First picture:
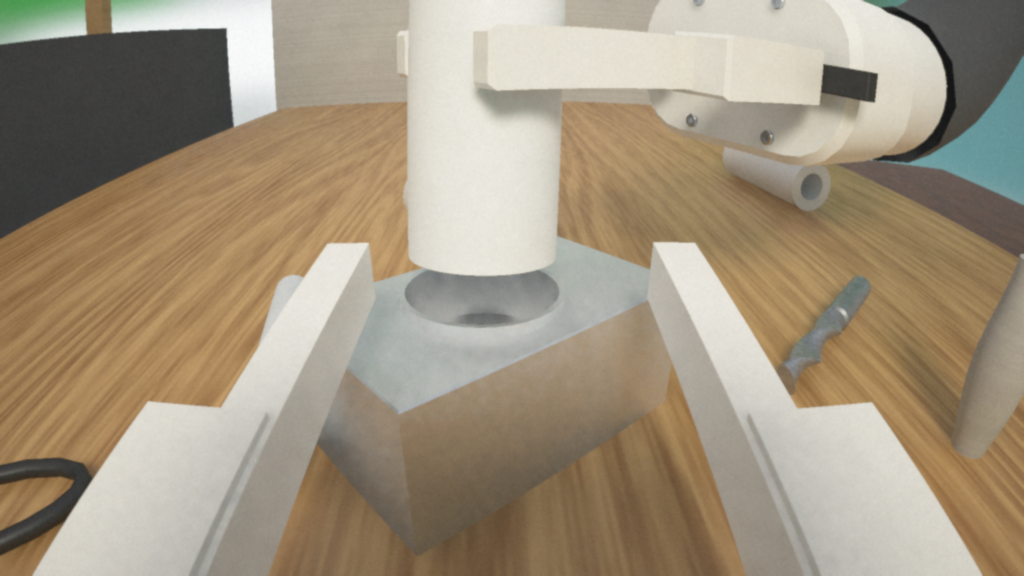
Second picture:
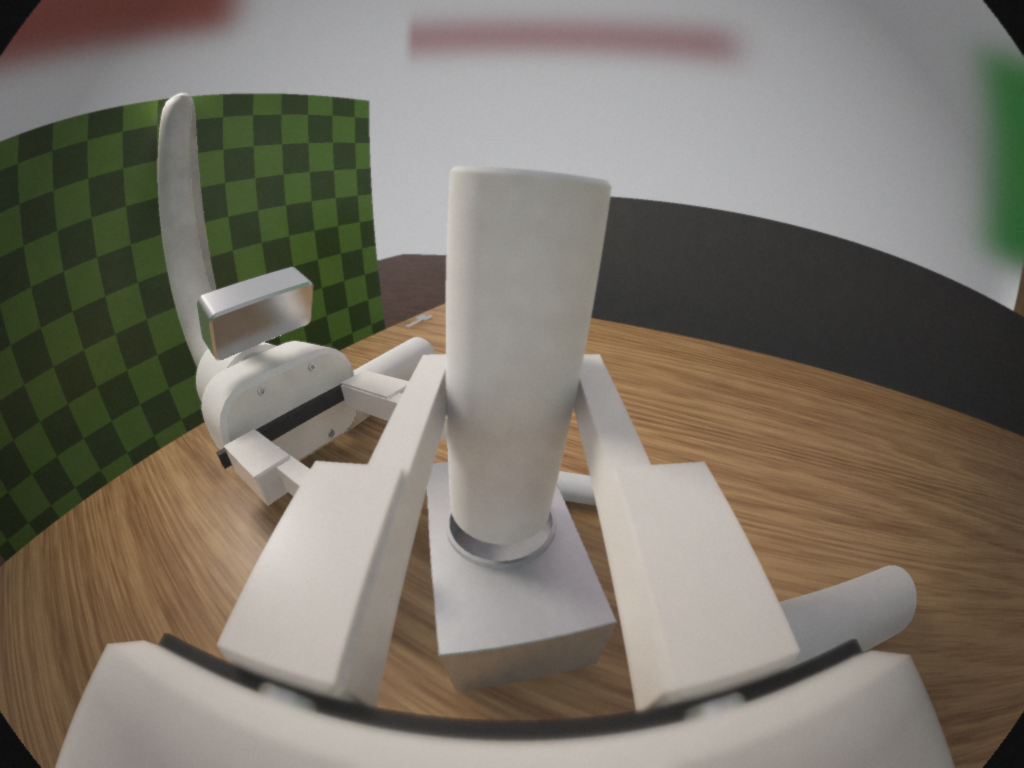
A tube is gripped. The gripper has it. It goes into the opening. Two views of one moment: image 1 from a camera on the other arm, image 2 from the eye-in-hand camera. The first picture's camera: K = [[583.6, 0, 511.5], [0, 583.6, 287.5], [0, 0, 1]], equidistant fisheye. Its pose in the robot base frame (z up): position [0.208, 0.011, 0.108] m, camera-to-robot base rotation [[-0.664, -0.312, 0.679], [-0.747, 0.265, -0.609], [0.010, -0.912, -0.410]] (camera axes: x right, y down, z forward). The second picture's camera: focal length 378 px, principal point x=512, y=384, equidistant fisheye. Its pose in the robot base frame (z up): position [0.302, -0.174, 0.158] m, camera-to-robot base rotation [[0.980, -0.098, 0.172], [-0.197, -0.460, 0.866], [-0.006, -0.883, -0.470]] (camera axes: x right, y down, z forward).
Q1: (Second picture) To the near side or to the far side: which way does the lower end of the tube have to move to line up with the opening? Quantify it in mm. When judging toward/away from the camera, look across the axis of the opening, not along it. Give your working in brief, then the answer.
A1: The second picture: leading end at x=500, y=503, opening at x=500, y=519
The first picture: leading end at x=482, y=254, opening at x=481, y=288
Let g be the gap along the axis, d the offset away from the second picture's camera, and s the offset to the right in the second picture
s ≈ 0.1 mm
In the second picture it looks 6.1 mm out along the axis: 0.66 g + 0.75 d = 6.1
In the first picture it looks 8.7 mm out along the axis: 0.91 g - 0.21 d + 0.36 s = 8.7
Solving: g = 9.5 mm, d = -0.2 mm
Answer: far side, 0.2 mm

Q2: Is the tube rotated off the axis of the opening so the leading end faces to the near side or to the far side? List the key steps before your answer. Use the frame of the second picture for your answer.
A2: Leading end at x=500, y=503
50 mm back along its center line: x=510, y=391
If it were straight, that would be at x=496, y=385
The difference has a component of 5.9 px to the near side
At about 1.63 px/mm, that's 5.9 / 1.63 = 3.6 mm
Its rear end leans asin(3.6 / 50) = 4° that way, so its leading end points to the far side
Answer: far side

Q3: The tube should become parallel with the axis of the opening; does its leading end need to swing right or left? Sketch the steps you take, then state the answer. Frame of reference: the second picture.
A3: Leading end at x=500, y=503
50 mm back along its center line: x=510, y=391
If it were straight, that would be at x=496, y=385
The difference has a component of 13.9 px right
At about 3.39 px/mm, that's 13.9 / 3.39 = 4.1 mm
Its rear end leans asin(4.1 / 50) = 5° that way, so its leading end points left
Answer: right
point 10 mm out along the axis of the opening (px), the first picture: x=481, y=252
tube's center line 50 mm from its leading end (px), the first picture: x=486, y=54
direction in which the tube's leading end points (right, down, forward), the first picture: [-0.03, 0.95, 0.31]
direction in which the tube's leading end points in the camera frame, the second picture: [-0.08, 0.85, 0.53]
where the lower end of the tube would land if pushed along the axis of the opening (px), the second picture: x=501, y=519
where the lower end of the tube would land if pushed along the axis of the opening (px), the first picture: x=482, y=288
